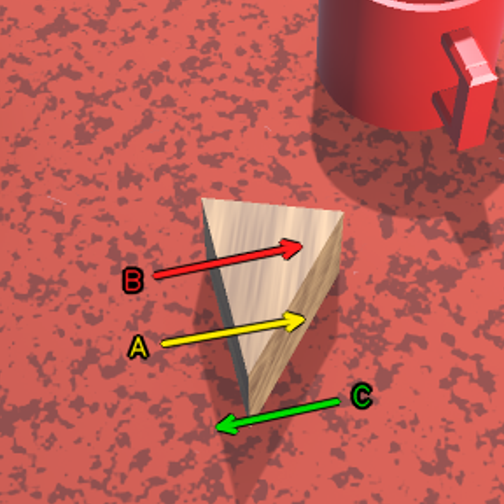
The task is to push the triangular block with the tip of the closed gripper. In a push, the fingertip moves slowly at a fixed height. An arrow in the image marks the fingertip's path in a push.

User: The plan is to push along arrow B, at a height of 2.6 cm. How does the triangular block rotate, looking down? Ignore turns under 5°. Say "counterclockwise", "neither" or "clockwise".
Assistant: clockwise
